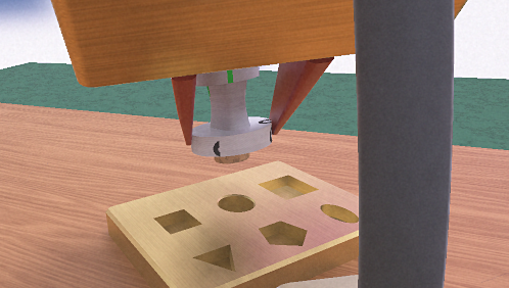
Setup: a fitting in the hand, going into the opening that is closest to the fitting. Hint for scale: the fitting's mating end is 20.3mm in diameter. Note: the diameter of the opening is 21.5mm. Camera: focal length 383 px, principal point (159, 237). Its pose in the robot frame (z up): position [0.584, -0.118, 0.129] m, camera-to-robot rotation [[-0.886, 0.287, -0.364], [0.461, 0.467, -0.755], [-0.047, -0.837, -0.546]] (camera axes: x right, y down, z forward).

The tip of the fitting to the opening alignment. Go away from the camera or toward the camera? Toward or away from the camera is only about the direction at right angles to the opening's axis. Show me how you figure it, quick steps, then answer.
Tip at (232, 158), opening at (236, 202)
Gap along the axis ≈ 27.2 mm
Pushed straight in, it lands at (229, 200)
Its miss has a component of 2.0 px away from the camera
Scale that way ≈ 0.77 px/mm
Offset = 2.0 / 0.77 = 2.6 mm
=> toward
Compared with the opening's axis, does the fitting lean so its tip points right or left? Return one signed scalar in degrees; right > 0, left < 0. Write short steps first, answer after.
Tip at (232, 158)
30 mm back along its center line: (227, 104)
If it were straight, that would be at (235, 104)
The difference has a component of 7.6 px left
At about 1.9 px/mm, that's 7.6 / 1.9 = 4.0 mm
Its upper end leans asin(4.0 / 30) = 8° that way, so its tip points right
=> 8
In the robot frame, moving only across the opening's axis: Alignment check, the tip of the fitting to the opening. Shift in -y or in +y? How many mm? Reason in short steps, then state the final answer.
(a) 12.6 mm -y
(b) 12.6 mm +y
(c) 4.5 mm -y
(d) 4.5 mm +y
Move right ≈ 3.9 mm, along [-0.79, 0.62, 0.00]
Move away from the camera ≈ -2.6 mm, along [-0.62, -0.79, 0.00]
y: 3.9 × 0.62 + -2.6 × -0.79 = 4.5 mm
=> d
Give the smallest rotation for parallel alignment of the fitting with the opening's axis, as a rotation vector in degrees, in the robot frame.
[-9, -3, 0]
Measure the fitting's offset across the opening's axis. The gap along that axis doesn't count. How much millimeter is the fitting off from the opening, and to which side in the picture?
3.9 mm to the left
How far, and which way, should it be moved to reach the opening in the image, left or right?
3.9 mm right
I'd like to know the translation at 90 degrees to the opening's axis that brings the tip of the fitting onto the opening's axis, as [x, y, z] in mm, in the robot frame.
[-1.5, 4.5, 0.0]
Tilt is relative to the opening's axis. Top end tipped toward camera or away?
away
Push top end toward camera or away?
toward
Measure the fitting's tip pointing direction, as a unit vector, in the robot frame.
[-0.05, 0.15, -0.99]
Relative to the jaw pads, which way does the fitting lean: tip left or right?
right
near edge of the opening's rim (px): (235, 211)
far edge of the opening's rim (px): (236, 194)
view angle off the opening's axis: 62 degrees
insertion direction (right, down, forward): [0.05, 0.84, 0.55]
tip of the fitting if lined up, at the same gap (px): (239, 160)
